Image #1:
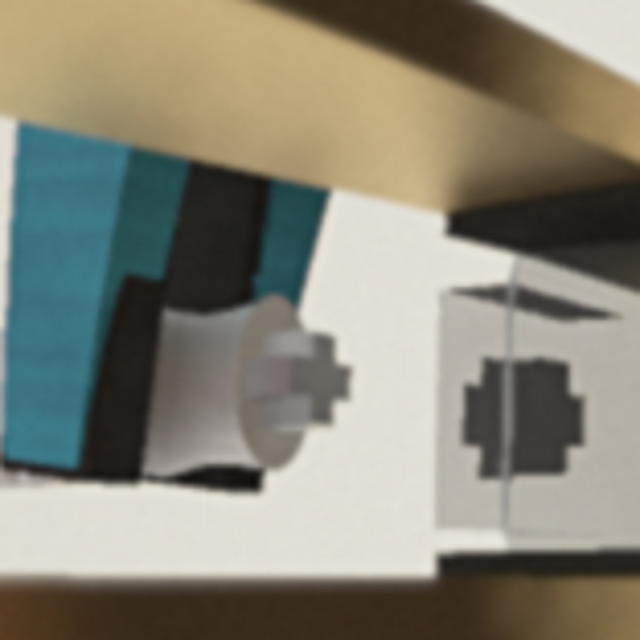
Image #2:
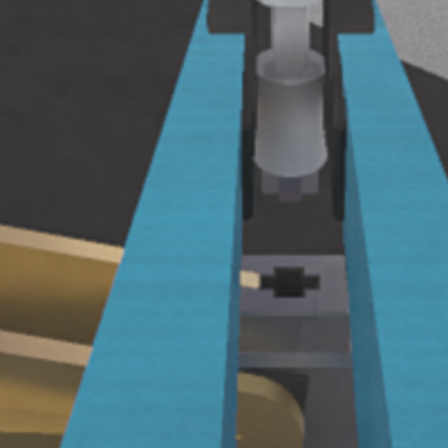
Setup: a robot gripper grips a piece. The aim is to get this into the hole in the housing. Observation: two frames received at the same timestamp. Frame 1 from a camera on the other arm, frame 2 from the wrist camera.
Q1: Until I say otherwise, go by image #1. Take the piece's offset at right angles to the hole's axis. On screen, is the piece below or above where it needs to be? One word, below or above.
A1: above

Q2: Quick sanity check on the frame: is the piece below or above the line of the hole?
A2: Above

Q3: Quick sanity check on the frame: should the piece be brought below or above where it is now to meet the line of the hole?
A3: Below
